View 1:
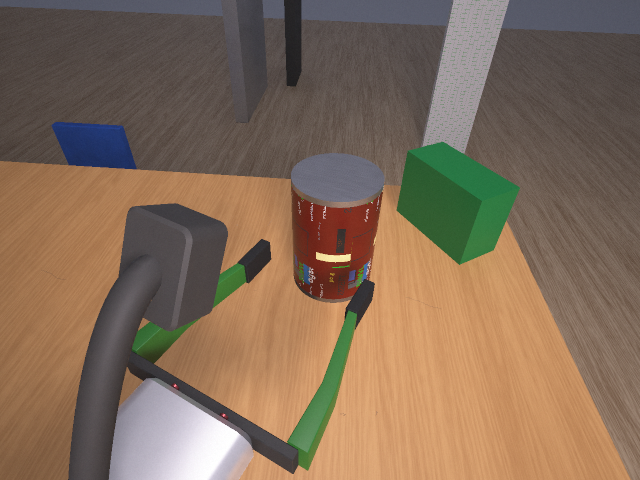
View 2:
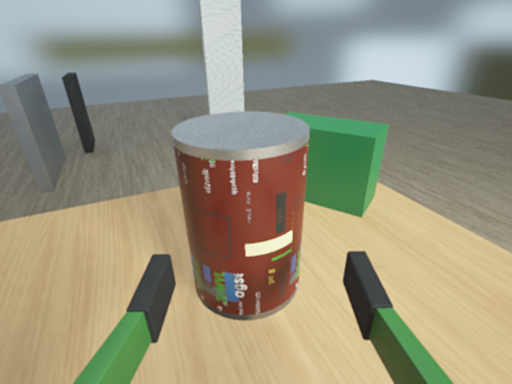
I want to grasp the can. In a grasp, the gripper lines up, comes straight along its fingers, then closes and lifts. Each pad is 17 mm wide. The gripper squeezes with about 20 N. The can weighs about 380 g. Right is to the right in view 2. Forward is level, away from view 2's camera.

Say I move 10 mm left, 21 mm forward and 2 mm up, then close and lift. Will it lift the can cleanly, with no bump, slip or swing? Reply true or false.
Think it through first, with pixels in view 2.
Open fingertips: (164, 239) and (315, 237)
Their height above the table: 57 mm
Way in: clear.
The fingers overlap it by 7 mm from their tips.
They only catch its edge, so the first finger pushes it aside.
Answer: false

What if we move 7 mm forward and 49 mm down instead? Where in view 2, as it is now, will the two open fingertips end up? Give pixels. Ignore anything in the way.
(189, 326) and (331, 324)

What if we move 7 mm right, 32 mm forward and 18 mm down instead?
(203, 254) and (338, 252)

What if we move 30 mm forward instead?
(186, 232) and (330, 230)

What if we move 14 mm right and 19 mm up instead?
(199, 237) and (381, 234)

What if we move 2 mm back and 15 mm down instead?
(177, 294) and (341, 292)

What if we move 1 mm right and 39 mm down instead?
(185, 324) and (336, 322)

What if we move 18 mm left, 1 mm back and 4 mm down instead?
(137, 278) and (306, 276)
